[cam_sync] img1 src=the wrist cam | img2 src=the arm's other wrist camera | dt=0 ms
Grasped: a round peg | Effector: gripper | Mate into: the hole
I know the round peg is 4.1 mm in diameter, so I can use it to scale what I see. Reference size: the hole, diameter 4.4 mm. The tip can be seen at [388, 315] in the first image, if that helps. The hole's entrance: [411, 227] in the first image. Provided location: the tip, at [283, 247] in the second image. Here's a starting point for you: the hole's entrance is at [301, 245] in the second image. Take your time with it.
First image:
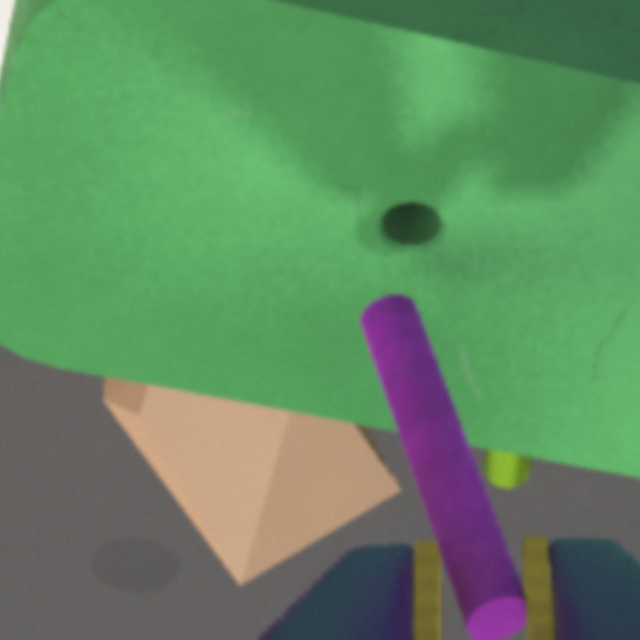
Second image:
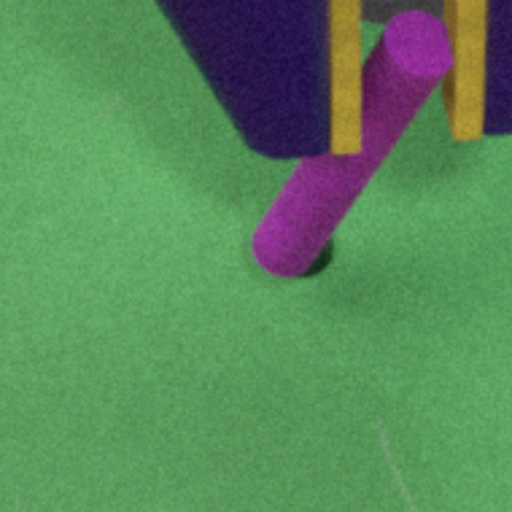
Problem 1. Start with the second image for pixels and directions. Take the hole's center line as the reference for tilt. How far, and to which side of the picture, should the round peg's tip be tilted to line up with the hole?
15° to the right

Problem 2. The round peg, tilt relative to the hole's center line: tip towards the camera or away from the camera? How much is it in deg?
towards, 3 degrees

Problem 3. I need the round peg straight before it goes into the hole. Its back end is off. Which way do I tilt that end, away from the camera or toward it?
Toward the camera.

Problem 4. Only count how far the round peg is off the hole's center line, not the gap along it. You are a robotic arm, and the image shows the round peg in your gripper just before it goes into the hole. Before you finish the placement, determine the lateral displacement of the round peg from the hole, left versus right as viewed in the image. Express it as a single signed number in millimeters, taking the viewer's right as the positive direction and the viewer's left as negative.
-1.2 mm

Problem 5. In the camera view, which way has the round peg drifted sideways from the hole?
To the left

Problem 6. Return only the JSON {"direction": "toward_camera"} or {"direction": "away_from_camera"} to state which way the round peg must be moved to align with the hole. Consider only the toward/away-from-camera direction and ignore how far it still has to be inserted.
{"direction": "away_from_camera"}

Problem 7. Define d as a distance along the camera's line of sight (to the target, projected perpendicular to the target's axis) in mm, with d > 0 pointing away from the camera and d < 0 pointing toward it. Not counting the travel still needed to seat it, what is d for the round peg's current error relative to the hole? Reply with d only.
-2.9
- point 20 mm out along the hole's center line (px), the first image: [412, 450]
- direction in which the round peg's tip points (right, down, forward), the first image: [-0.29, -0.58, 0.76]
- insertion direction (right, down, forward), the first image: [-0.03, -0.62, 0.79]
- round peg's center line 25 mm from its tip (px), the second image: [413, 54]
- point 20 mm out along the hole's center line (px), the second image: [312, 107]
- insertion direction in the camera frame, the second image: [-0.13, 0.51, 0.85]
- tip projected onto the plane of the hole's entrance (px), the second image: [280, 284]
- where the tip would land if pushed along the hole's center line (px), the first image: [389, 253]

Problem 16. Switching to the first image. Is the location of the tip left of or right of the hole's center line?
left

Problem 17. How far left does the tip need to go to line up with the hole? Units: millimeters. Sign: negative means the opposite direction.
-1.6
